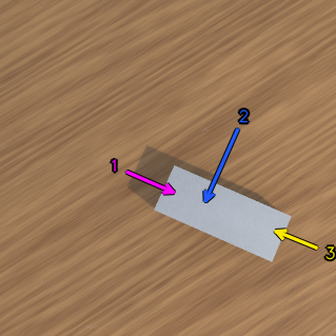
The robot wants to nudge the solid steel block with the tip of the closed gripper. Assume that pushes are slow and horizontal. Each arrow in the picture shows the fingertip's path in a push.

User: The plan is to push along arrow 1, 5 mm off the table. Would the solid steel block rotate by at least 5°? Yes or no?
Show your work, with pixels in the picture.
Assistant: The push goes from (127, 172) to (173, 192).
In the picture, it goes mostly right.
The center of mass is at (223, 214).
The push's line passes through the center of mass.
Pushing right, through the center of mass, slides it with almost no turn.
Answer: No
